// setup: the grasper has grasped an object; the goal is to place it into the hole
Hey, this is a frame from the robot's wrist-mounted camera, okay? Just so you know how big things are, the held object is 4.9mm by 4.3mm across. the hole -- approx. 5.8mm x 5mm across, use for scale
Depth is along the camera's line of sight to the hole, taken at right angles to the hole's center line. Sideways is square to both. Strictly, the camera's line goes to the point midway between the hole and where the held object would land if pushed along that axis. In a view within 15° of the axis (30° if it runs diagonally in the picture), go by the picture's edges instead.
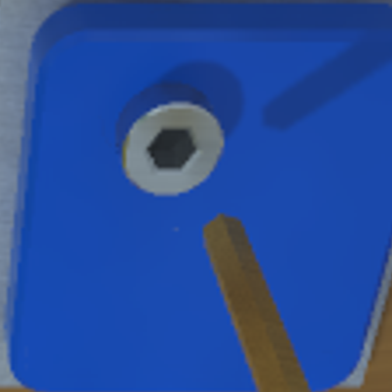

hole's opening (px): (172, 152)
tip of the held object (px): (221, 231)
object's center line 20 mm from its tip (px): (258, 325)
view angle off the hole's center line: 29.1°
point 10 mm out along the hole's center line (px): (188, 192)
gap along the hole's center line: 9.4 mm
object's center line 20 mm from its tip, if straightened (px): (258, 325)
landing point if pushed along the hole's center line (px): (206, 191)

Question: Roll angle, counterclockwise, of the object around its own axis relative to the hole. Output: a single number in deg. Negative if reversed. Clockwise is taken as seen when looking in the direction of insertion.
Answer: -15.5

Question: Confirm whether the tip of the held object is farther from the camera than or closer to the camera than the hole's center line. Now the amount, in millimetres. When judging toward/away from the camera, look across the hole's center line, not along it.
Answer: 6.8 mm farther

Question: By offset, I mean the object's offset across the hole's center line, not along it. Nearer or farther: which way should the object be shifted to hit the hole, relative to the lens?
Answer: Nearer

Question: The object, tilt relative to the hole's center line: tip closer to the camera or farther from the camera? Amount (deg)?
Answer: 0.0°
